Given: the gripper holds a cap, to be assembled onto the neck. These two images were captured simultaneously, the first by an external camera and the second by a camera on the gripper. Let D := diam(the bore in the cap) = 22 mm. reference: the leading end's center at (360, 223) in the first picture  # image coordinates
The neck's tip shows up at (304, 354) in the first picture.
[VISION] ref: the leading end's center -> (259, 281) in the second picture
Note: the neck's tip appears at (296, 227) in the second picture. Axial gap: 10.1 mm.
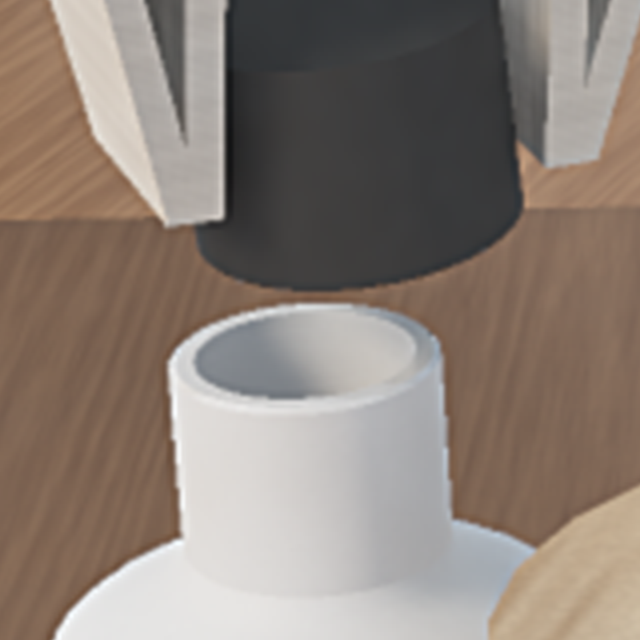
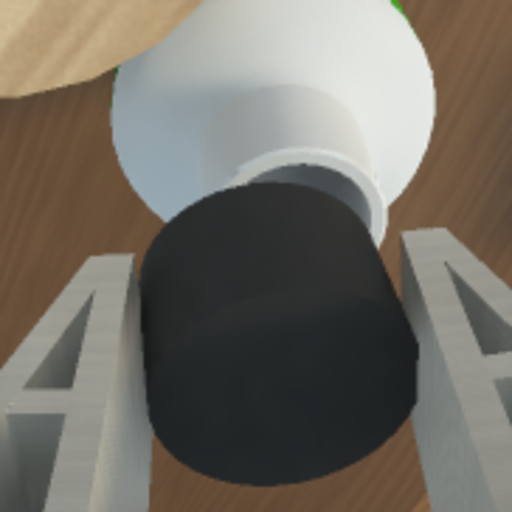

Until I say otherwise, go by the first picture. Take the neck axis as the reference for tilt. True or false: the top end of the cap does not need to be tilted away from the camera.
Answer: False
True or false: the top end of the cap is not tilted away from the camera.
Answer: True
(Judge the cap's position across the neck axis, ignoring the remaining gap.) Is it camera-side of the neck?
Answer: No.
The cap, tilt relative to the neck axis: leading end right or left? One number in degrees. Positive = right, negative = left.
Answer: 3
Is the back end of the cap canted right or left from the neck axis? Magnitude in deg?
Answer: 3° left
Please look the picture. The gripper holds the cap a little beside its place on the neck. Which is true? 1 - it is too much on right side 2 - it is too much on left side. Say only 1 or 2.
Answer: 1
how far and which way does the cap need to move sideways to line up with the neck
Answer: 5.0 mm left
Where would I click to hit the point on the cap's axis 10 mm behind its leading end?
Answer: (343, 103)
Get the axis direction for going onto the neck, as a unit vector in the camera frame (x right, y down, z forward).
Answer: [0.09, 0.92, 0.38]
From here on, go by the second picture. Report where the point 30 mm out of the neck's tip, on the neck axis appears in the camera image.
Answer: (334, 413)
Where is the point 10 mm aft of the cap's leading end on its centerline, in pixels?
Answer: (274, 342)
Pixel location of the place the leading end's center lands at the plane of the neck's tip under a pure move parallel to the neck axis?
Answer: (252, 227)
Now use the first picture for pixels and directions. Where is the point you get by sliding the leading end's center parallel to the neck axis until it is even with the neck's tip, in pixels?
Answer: (368, 345)
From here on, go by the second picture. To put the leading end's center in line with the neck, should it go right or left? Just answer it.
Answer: right
